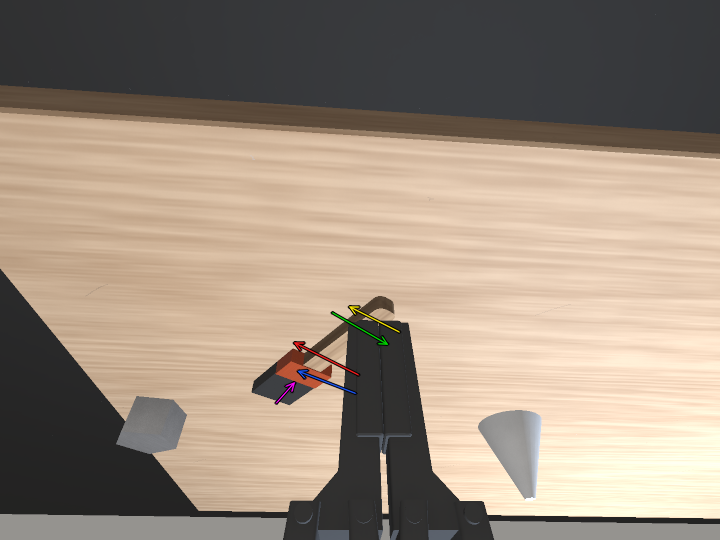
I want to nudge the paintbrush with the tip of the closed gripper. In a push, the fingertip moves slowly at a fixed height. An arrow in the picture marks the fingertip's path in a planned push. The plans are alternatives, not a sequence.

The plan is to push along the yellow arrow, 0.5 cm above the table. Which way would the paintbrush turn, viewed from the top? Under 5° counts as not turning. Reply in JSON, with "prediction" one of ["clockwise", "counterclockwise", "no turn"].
{"prediction": "counterclockwise"}

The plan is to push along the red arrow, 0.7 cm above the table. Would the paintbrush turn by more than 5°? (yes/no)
yes
